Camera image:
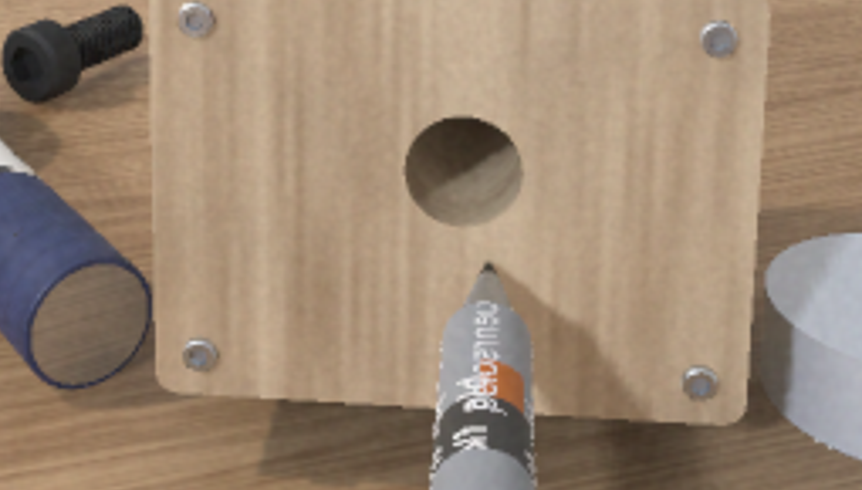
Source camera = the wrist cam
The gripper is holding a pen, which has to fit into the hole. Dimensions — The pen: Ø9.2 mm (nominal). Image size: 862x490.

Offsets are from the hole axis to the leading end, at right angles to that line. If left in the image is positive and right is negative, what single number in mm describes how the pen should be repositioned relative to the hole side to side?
+3.3 mm
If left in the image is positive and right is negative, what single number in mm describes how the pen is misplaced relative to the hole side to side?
-3.3 mm
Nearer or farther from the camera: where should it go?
nearer
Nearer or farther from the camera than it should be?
farther
